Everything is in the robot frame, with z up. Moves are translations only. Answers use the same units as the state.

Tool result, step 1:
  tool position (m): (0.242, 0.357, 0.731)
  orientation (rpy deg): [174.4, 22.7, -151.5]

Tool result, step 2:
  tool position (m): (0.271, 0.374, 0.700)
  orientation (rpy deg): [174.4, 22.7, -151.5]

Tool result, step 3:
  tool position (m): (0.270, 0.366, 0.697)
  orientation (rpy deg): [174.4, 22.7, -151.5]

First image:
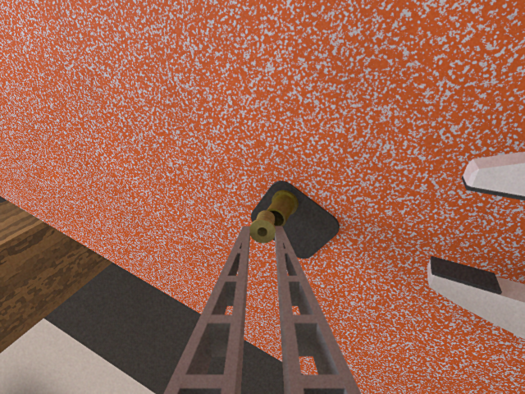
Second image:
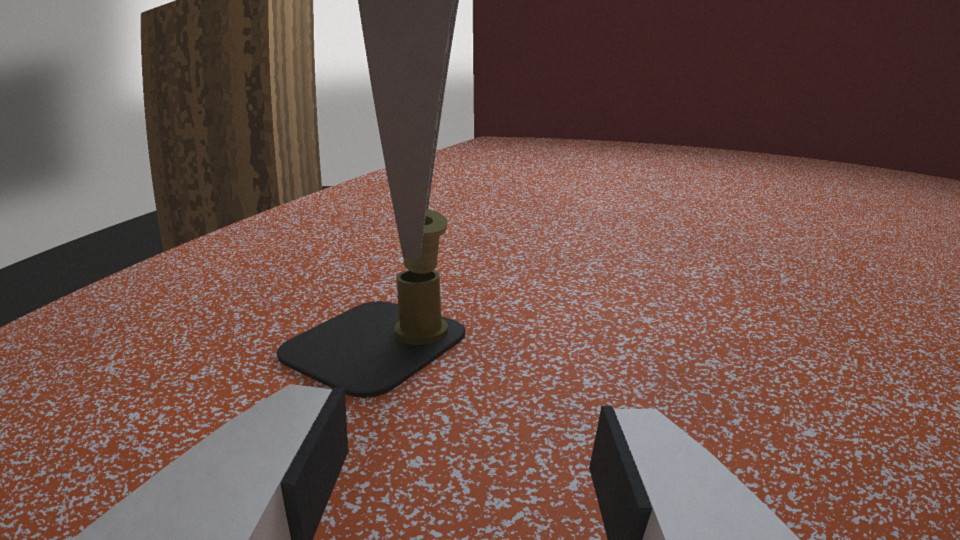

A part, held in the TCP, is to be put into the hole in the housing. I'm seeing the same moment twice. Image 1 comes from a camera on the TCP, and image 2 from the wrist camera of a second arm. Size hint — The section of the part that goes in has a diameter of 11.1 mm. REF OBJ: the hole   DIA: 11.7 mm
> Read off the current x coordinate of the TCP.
0.270 m
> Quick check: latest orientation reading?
[174.4, 22.7, -151.5]
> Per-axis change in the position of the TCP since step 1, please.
(0.028, 0.009, -0.034)
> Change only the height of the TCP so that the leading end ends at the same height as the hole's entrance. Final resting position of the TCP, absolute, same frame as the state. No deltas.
(0.270, 0.366, 0.694)
